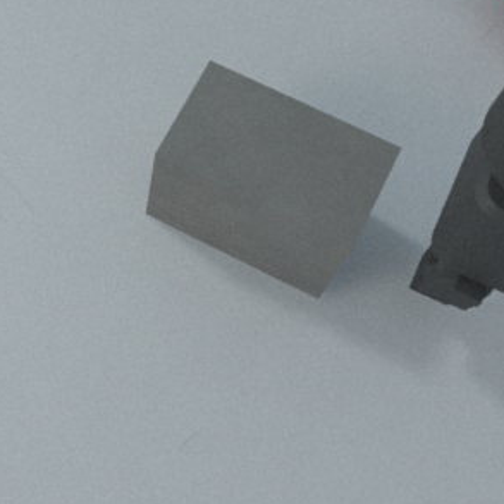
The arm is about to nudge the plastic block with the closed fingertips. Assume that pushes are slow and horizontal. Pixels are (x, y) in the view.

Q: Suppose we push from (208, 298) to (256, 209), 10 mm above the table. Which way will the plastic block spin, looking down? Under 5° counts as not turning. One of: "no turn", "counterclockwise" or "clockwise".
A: no turn
